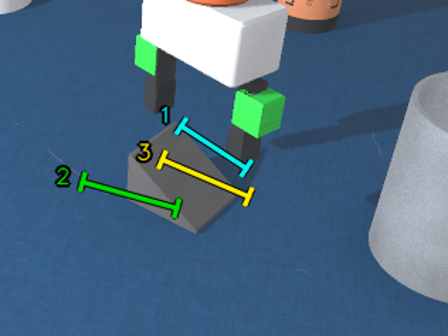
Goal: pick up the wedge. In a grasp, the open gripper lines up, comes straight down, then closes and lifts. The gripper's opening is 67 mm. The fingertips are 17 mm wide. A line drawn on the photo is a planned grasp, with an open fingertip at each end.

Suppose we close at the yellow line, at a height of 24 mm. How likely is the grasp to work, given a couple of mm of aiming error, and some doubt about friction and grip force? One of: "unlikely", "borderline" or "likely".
unlikely
